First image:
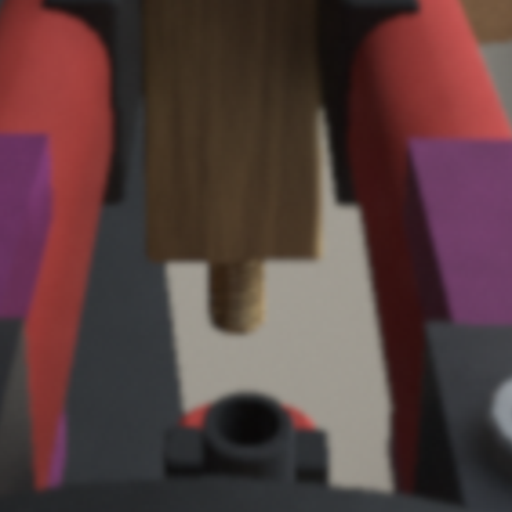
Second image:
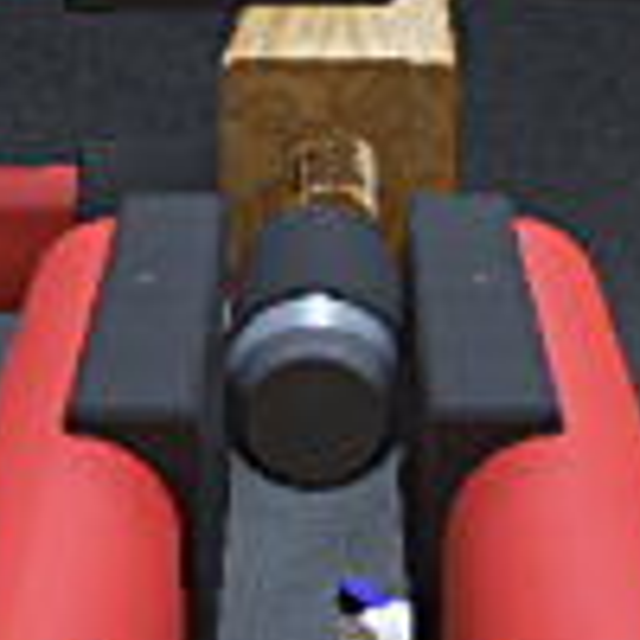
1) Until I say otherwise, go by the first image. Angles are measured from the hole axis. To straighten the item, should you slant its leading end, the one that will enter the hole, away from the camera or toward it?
away
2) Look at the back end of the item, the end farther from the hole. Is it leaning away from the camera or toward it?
Away
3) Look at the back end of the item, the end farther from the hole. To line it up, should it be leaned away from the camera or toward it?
Toward it
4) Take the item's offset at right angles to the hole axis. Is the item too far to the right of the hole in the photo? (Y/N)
N
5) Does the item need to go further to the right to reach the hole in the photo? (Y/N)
Y
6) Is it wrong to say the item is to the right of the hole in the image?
Yes
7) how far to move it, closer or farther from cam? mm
closer, 2 mm
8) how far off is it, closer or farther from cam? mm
farther, 2 mm
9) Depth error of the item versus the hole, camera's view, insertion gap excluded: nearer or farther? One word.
farther
